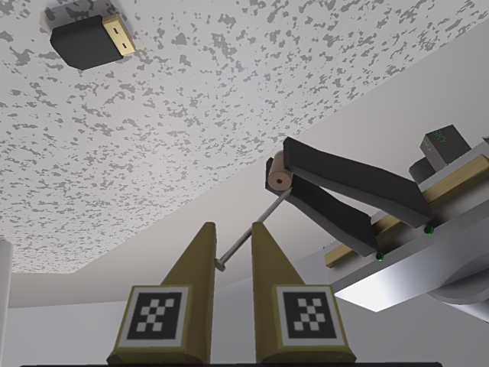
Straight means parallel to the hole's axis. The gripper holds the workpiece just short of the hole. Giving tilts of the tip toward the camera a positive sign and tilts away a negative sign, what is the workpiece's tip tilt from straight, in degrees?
+7°

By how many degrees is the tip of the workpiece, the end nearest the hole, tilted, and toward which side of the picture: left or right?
23° to the right

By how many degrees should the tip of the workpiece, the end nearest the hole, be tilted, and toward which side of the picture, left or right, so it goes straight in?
23° to the left

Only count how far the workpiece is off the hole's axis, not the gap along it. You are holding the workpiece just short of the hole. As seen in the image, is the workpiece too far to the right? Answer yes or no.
Yes

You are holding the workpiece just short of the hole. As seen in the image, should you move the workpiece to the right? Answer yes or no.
No

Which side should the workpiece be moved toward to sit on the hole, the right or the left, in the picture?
left
